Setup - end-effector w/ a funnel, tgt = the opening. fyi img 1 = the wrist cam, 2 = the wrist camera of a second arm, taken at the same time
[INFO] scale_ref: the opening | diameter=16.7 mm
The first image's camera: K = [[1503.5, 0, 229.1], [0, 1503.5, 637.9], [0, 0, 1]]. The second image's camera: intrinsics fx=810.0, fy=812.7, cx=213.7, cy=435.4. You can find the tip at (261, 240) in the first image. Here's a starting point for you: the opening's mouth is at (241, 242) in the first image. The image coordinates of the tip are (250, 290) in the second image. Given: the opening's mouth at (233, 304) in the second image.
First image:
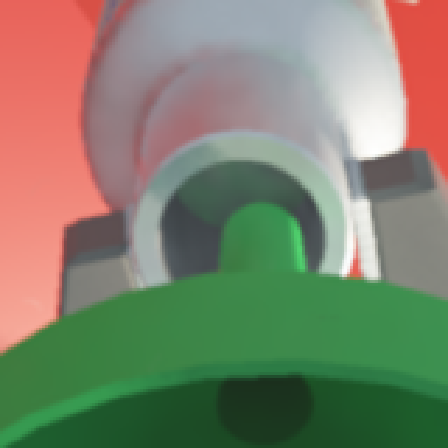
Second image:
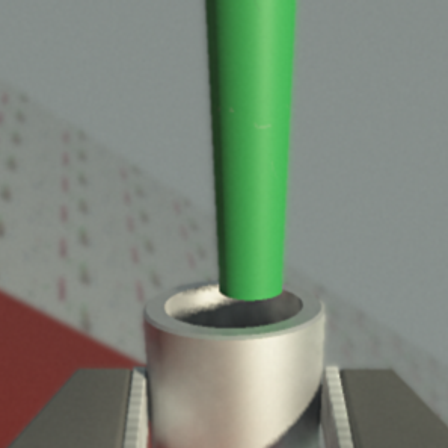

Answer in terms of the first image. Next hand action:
It's lined up and straight, so guide it straight in.
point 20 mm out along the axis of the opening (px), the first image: (240, 337)
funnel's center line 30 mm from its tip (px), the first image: (264, 394)
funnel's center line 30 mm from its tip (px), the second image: (250, 7)
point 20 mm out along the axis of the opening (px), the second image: (231, 128)
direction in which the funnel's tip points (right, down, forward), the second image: [0.02, 0.88, 0.47]
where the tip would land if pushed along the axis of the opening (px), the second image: (250, 302)
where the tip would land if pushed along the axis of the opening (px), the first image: (261, 234)
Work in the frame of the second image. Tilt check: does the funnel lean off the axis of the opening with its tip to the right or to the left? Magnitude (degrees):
left, 0.1°
